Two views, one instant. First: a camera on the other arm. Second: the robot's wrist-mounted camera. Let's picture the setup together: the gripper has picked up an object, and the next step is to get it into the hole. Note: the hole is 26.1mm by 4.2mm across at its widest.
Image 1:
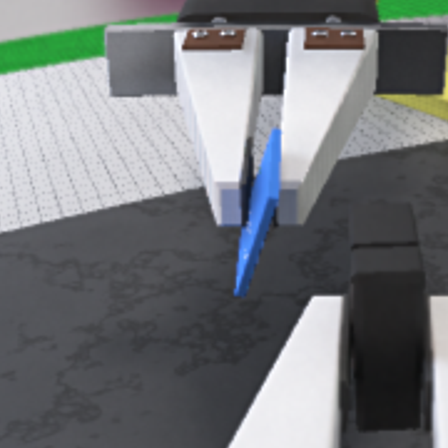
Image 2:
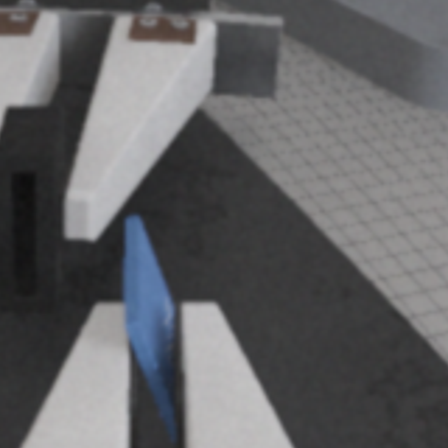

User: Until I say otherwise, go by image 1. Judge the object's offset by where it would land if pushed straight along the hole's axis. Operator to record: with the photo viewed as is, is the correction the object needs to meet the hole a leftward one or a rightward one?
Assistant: Rightward
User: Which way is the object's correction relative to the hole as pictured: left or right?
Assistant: Right
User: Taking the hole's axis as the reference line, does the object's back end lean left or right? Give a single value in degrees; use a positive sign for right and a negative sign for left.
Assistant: -1
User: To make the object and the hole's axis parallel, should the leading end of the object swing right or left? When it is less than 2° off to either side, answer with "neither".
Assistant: neither
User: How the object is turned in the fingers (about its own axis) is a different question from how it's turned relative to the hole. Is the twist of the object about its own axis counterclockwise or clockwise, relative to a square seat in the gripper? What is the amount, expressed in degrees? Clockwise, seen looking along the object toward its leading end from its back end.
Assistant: 18° counterclockwise
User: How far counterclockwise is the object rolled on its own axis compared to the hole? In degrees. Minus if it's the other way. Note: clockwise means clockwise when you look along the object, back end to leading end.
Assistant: +20
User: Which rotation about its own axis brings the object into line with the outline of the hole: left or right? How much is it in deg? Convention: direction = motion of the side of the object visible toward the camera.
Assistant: 20° left
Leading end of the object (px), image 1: [256, 249]
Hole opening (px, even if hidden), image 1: [380, 282]
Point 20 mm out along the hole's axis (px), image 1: [374, 228]
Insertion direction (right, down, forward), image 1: [0.07, 0.60, -0.80]
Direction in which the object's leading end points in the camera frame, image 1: [0.08, 0.62, -0.78]
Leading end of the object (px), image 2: [154, 274]
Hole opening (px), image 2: [24, 237]
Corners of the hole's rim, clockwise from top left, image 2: [10, 173], [34, 173], [37, 297], [15, 296]
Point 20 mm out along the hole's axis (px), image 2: [12, 297]
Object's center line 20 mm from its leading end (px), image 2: [156, 341]
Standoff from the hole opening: 13 mm
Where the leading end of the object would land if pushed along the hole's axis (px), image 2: [154, 237]
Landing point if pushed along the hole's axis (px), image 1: [252, 284]
